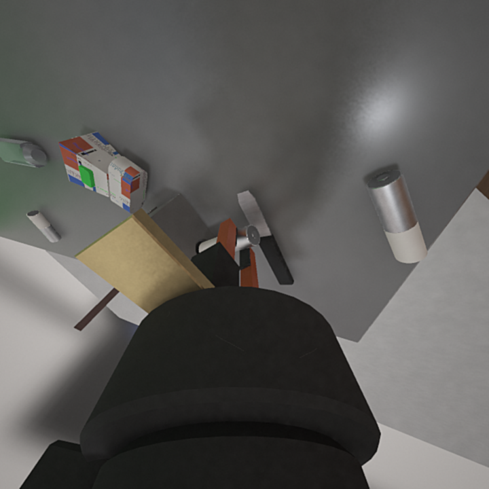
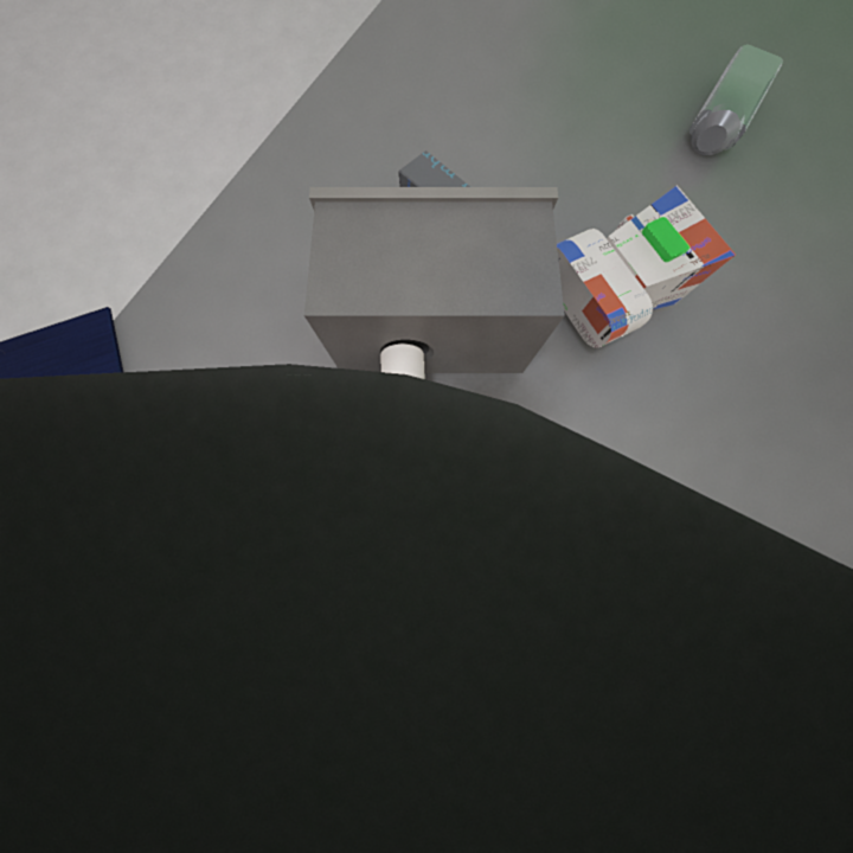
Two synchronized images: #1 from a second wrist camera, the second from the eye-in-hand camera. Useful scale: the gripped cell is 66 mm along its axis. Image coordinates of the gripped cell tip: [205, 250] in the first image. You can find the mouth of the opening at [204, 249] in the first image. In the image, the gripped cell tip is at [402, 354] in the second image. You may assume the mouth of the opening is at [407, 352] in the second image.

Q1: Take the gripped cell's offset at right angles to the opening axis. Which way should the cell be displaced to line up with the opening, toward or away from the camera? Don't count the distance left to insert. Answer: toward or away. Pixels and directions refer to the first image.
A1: toward

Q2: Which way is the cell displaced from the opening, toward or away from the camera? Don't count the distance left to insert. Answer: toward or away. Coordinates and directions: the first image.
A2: away

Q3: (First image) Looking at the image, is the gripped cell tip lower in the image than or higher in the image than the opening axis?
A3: Lower

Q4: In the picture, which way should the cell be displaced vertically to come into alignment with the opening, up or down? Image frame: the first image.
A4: Up

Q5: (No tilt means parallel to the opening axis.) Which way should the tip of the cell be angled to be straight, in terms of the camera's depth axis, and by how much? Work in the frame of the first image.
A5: Toward the camera, 3°

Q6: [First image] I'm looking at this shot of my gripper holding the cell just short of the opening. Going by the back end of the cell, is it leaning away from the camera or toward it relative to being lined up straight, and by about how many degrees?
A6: Toward the camera, 3°
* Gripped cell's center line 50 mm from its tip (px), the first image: [240, 239]
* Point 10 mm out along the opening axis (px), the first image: [210, 247]
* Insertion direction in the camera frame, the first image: [-0.78, 0.20, 0.60]
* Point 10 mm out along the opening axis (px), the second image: [406, 374]
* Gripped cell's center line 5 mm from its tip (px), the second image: [402, 364]
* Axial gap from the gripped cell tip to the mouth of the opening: 0.6 mm
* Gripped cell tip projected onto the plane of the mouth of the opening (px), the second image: [402, 352]
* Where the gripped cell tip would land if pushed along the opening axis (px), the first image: [205, 250]

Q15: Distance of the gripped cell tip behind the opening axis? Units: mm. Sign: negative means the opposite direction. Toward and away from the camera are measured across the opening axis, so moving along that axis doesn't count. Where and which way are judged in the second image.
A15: 0.4
